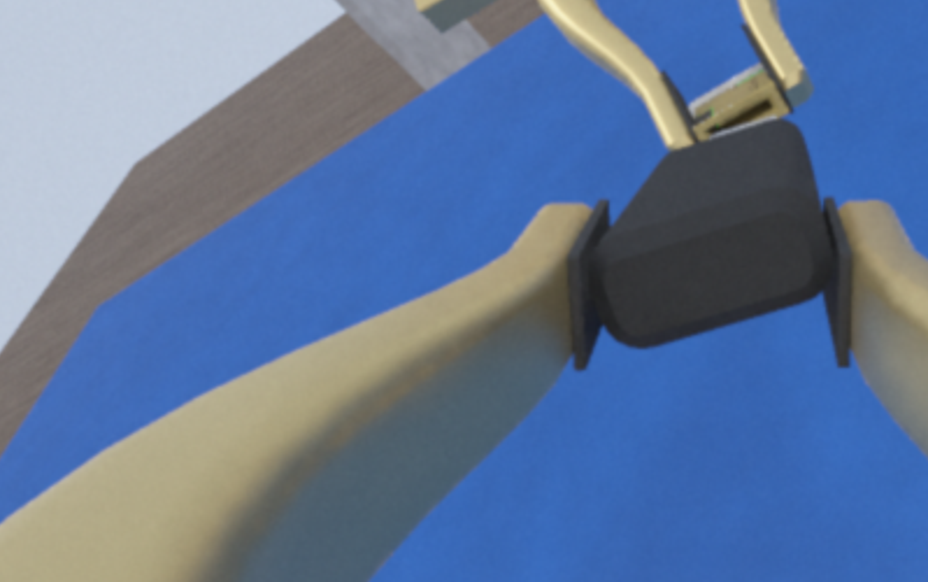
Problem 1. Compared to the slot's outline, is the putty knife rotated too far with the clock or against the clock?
with

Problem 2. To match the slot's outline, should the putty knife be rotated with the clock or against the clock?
against

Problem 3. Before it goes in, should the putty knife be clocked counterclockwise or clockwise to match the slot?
counterclockwise

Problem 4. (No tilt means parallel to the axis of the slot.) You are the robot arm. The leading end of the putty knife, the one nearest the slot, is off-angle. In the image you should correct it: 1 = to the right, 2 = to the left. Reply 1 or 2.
2

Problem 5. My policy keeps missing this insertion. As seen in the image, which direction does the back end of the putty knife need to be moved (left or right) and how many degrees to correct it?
Right, 4.1 degrees

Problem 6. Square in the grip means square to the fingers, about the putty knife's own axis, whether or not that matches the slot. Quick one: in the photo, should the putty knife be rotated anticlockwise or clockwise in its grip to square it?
It should be rotated clockwise in its grip.

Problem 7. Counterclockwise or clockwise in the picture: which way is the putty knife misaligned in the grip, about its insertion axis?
counterclockwise
